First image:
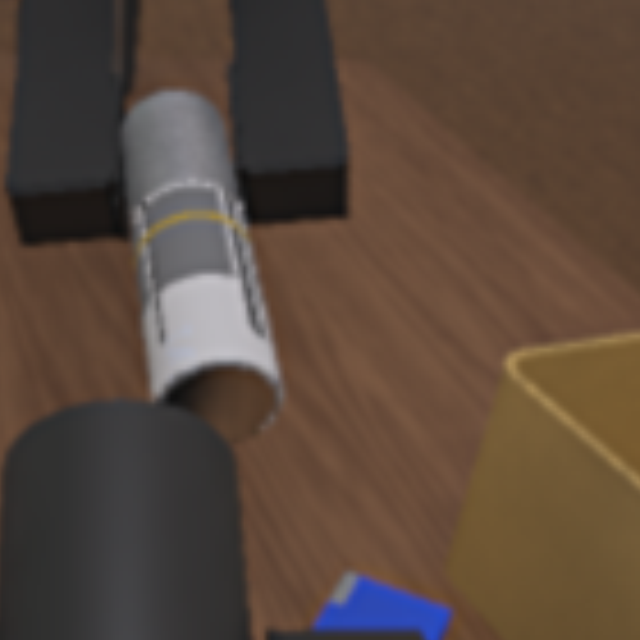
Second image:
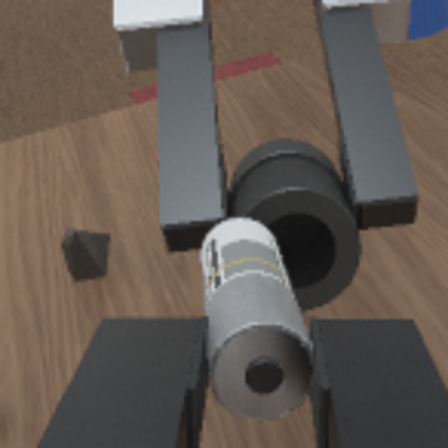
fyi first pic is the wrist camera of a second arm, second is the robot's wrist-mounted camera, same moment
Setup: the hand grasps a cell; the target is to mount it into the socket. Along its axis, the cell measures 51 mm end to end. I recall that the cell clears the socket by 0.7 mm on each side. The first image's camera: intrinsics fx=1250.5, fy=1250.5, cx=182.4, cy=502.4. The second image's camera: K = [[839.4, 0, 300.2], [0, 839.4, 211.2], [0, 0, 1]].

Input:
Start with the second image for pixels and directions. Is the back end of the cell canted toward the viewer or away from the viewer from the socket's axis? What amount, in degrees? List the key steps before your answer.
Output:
If it were straight, the cell would be seen about 17° from end-on
It's seen about 19° from end-on
Its back end leans 19 - 17 = 2° away from the viewer, so its tip points toward the viewer
=> away, 2°
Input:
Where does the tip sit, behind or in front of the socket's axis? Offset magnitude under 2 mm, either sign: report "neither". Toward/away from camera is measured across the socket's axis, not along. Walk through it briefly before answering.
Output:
The second image: tip at x=239, y=254, socket at x=297, y=251
The first image: tip at x=219, y=406, socket at x=120, y=474
Let g be the gap along the axis, d the offset away from the second image's camera, and s the offset to the right in the second image
s ≈ -11.1 mm
In the second image it looks -1.5 mm out along the axis: 0.3 g + 0.95 d + 0.11 s = -1.5
In the first image it looks 7.4 mm out along the axis: 0.79 g - 0.62 d - 0.02 s = 7.4
Solving: g = 7.1 mm, d = -2.5 mm
=> in front
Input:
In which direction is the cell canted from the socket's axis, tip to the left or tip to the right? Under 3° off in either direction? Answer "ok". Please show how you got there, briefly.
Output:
Tip at x=239, y=254
50 mm back along its center line: x=263, y=373
If it were straight, that would be at x=236, y=367
The difference has a component of 26.6 px to the right
At about 7.68 px/mm, that's 26.6 / 7.68 = 3.5 mm
Its back end leans asin(3.5 / 50) = 4° that way, so its tip points to the left
=> left
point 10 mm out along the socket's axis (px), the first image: x=119, y=405
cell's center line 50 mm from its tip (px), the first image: x=172, y=136
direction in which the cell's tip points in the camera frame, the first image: [0.11, 0.78, -0.62]
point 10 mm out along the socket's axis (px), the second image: x=300, y=266
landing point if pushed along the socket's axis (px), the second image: x=239, y=243
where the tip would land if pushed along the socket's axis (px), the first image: x=223, y=456
